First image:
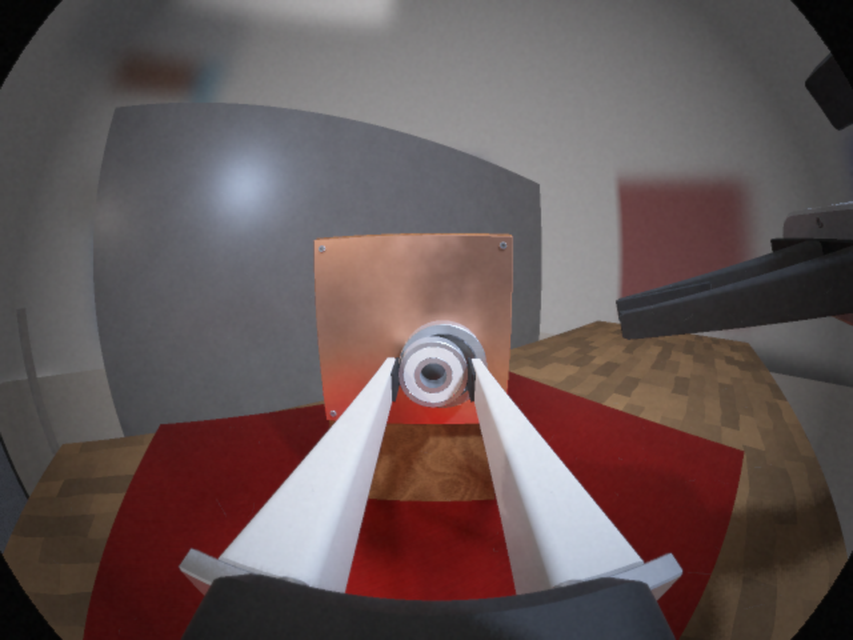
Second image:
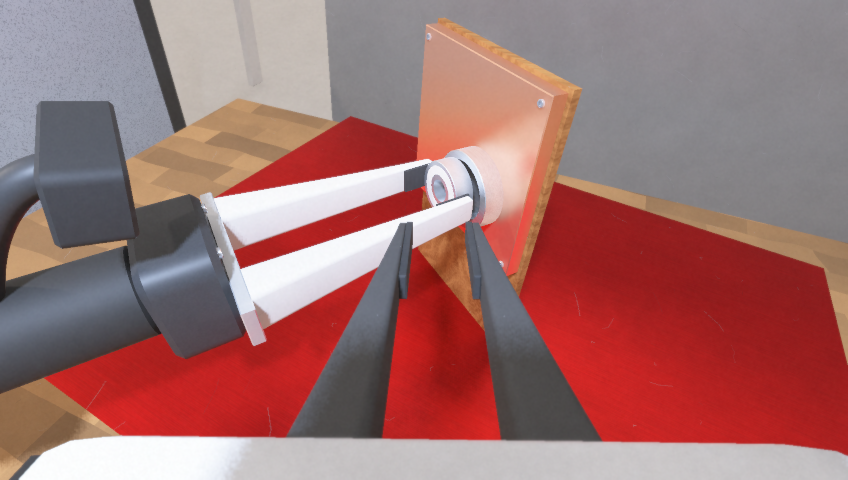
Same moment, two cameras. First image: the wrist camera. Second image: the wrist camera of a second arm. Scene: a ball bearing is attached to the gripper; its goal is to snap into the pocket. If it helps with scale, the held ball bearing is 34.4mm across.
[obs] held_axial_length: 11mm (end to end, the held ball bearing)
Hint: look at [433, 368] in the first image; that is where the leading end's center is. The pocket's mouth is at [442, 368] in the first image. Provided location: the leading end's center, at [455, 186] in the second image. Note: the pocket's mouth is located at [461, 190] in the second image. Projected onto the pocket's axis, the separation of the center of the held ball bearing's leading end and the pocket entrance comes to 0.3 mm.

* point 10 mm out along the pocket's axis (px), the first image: [443, 374]
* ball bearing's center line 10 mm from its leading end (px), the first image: [433, 375]
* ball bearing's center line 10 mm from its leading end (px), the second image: [441, 190]
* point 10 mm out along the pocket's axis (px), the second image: [446, 194]
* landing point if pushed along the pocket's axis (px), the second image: [456, 186]
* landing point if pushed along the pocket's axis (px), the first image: [433, 368]
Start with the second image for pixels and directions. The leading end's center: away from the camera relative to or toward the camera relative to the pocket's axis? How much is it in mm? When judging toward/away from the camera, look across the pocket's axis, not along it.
away, 4.0 mm
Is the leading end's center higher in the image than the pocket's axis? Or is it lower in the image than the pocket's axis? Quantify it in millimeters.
higher, 3.2 mm
